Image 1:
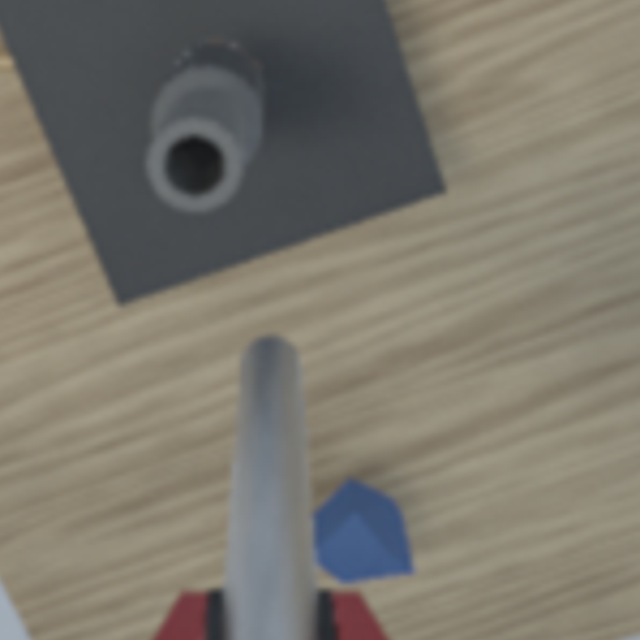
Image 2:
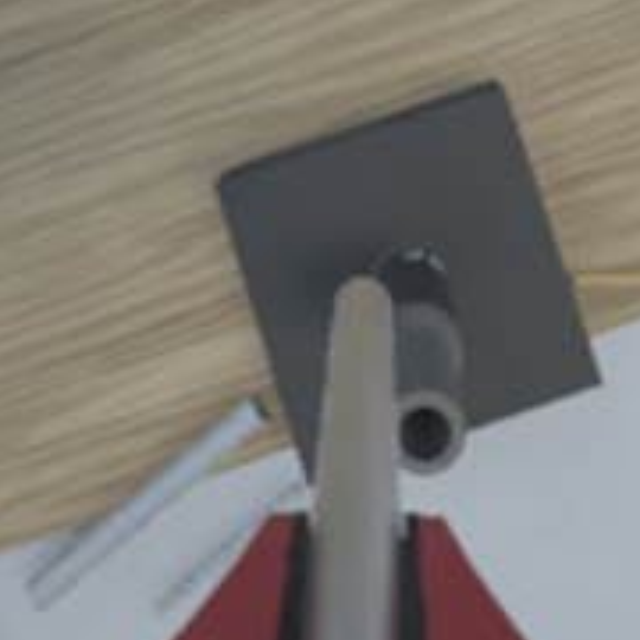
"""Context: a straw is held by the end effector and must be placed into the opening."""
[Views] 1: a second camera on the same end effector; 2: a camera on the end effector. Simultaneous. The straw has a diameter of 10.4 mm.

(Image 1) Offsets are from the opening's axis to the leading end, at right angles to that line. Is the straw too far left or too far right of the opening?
right

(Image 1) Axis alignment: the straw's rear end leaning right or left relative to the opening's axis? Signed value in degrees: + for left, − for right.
0

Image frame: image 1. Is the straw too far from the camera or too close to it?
Too far from the camera, by 29 mm.

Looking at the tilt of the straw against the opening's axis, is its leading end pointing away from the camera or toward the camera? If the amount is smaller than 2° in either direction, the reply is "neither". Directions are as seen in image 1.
neither
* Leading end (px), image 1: (270, 364)
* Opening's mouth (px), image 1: (194, 165)
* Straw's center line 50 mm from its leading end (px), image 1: (270, 524)
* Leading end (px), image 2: (362, 305)
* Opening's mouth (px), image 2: (424, 433)
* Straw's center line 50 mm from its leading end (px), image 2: (358, 458)
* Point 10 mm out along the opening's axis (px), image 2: (427, 461)
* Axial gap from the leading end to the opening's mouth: 16 mm
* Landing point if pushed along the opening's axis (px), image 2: (363, 277)
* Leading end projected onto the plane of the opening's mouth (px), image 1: (270, 328)
